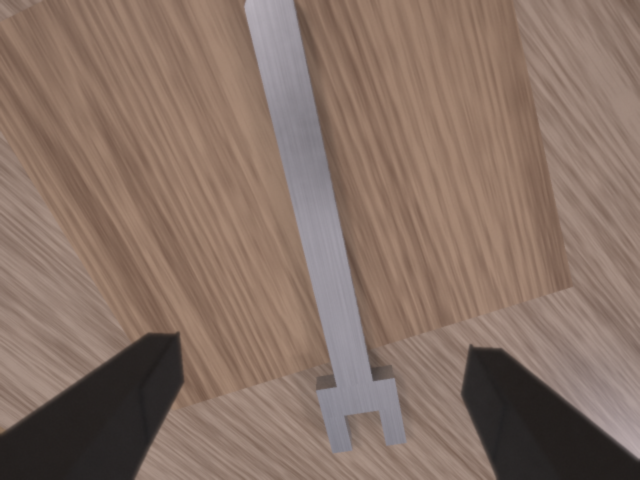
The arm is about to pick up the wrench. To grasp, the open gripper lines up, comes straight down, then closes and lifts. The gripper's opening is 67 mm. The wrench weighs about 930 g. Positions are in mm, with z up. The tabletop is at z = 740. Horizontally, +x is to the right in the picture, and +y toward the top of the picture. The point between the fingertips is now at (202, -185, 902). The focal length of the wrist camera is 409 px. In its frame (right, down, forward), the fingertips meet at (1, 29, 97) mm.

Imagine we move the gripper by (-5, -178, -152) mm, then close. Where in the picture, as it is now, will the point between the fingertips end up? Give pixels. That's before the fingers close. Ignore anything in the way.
(320, 441)

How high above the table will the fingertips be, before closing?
10 mm

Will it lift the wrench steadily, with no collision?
No

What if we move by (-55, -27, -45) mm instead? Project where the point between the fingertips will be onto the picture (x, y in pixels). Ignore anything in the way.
(175, 346)

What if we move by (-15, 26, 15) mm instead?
(240, 293)

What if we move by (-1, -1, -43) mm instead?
(322, 287)
